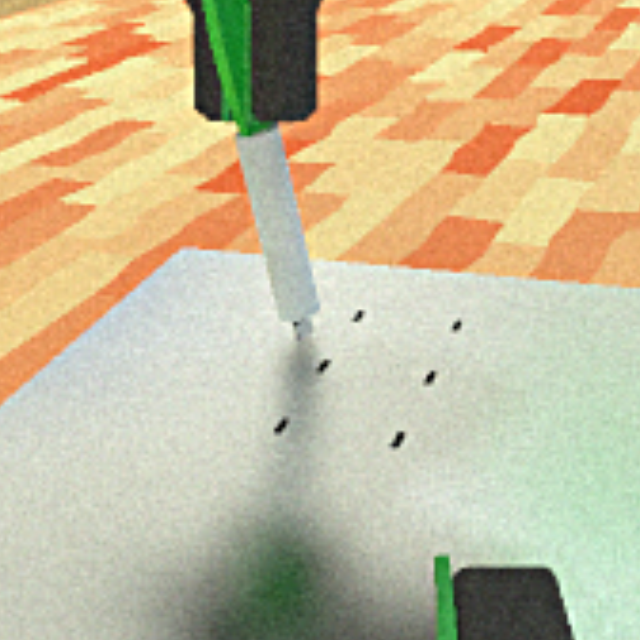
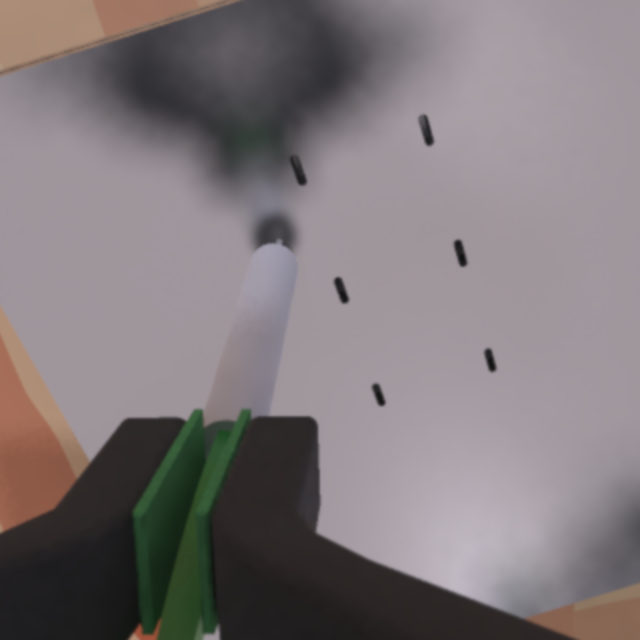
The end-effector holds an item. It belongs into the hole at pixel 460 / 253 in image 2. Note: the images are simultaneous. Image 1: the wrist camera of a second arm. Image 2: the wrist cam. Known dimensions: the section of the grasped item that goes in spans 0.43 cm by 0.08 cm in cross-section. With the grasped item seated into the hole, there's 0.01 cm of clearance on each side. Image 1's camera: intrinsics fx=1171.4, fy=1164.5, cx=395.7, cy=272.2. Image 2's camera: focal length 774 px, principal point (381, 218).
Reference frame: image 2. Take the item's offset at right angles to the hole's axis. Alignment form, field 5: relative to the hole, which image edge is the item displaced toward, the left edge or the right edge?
Left edge

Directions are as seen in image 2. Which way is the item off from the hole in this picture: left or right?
left

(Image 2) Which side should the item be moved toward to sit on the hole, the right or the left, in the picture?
right

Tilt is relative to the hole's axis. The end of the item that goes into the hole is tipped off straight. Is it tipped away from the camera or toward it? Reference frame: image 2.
toward

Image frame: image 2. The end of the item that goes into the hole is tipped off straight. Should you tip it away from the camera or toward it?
away

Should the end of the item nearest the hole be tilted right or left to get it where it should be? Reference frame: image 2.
left

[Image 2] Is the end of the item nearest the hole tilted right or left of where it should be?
right

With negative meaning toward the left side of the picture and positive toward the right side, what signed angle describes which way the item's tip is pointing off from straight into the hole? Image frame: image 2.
+8°

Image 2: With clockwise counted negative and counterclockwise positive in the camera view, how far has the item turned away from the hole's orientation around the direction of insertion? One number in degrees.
-26°

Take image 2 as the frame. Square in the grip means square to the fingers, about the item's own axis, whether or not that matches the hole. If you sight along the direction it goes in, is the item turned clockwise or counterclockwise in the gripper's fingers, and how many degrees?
Clockwise, 11 degrees

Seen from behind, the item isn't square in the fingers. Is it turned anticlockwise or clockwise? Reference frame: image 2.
clockwise

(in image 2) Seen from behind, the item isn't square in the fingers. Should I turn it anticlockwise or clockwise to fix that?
anticlockwise

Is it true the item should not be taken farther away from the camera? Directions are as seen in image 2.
No
